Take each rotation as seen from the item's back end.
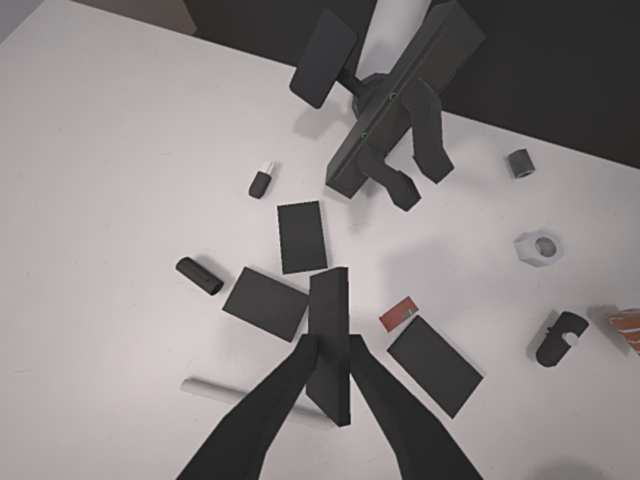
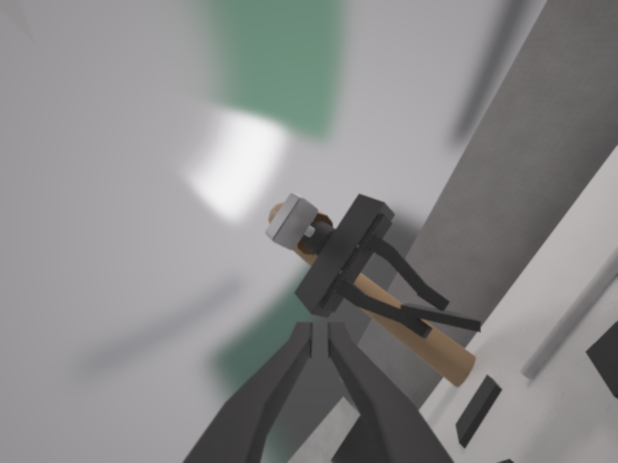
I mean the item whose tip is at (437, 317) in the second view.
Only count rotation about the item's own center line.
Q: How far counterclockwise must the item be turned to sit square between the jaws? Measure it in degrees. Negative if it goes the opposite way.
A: 26
